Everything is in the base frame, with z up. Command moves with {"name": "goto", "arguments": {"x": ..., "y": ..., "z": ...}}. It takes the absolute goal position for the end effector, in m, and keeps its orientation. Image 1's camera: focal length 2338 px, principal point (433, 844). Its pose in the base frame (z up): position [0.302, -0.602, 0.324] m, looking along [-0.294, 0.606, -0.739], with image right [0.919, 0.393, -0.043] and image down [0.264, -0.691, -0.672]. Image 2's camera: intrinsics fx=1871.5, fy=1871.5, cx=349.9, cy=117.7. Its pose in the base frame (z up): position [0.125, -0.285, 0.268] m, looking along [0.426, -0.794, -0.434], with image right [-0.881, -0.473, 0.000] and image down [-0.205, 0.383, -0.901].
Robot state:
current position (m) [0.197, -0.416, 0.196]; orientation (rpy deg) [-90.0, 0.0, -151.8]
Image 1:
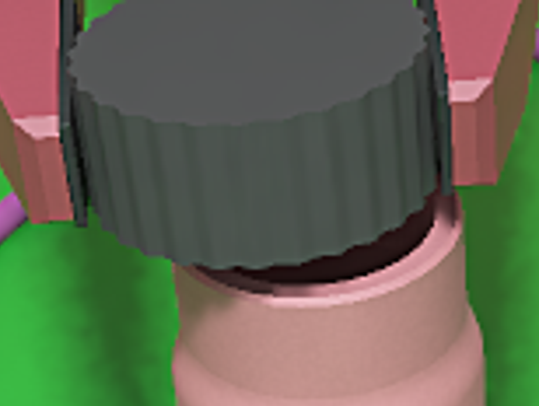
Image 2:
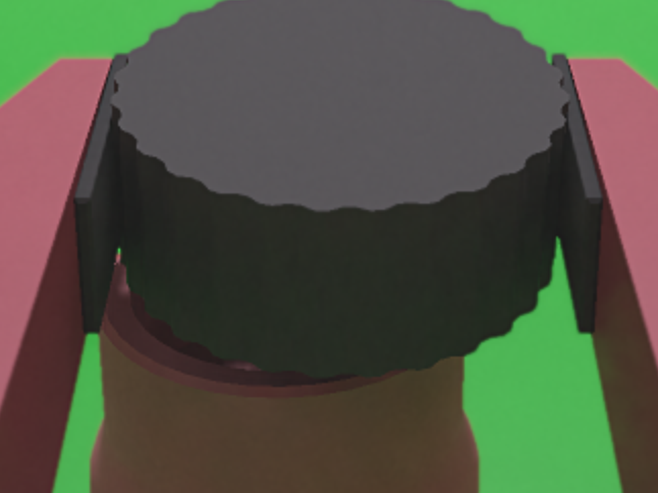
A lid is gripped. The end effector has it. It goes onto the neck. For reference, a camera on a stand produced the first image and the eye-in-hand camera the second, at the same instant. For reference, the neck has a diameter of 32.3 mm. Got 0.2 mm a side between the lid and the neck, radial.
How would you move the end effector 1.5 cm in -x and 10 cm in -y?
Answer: {"name": "goto", "arguments": {"x": 0.182, "y": -0.516, "z": 0.196}}
